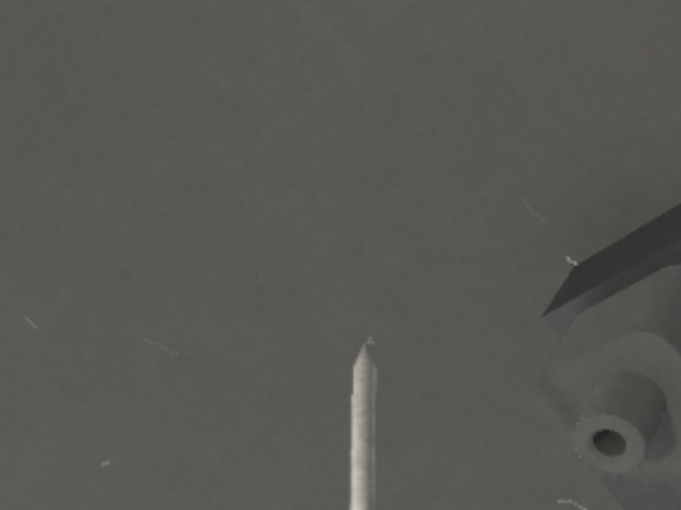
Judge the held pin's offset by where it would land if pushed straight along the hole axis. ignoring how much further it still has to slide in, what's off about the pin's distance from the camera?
it's too close
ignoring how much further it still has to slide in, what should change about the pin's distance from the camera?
make it farther
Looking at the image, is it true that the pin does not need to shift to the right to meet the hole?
No
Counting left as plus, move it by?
-40.0 mm
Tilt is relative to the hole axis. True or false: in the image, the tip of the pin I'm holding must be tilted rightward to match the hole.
True
